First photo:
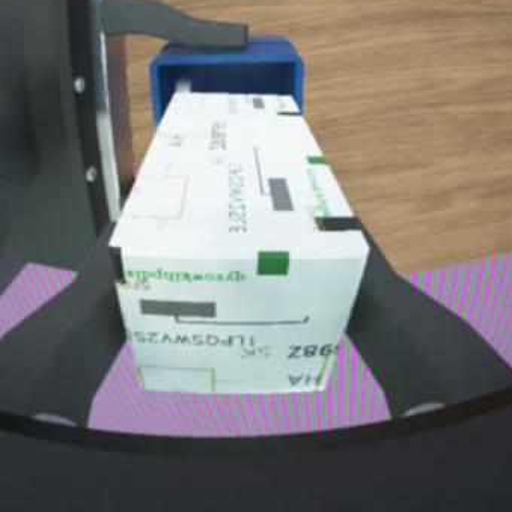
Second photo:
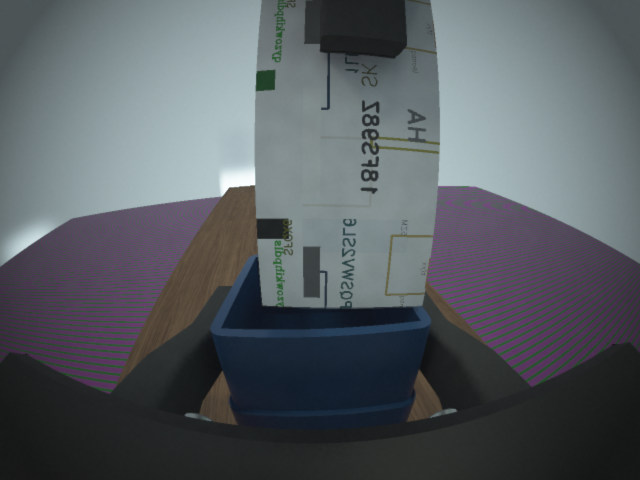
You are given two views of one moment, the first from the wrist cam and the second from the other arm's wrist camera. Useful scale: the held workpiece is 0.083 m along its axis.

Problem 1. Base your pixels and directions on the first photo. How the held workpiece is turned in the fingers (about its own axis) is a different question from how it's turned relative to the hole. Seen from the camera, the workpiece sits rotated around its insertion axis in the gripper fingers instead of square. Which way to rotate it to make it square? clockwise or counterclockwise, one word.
counterclockwise

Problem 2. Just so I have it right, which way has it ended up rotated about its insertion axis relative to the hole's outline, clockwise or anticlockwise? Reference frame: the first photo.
Clockwise

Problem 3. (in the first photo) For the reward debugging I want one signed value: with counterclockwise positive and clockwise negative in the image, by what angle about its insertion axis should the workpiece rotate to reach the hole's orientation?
3°

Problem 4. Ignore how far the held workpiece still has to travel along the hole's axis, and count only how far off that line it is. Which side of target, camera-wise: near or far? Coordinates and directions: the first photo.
Far.

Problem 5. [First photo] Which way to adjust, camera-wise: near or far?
Near.

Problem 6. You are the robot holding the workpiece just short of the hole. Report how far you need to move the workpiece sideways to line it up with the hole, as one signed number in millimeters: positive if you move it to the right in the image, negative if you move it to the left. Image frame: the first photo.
-1.5 mm

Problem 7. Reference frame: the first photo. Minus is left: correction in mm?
-1.5 mm

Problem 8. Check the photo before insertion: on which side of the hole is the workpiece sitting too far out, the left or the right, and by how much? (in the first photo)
The right, 1.5 mm
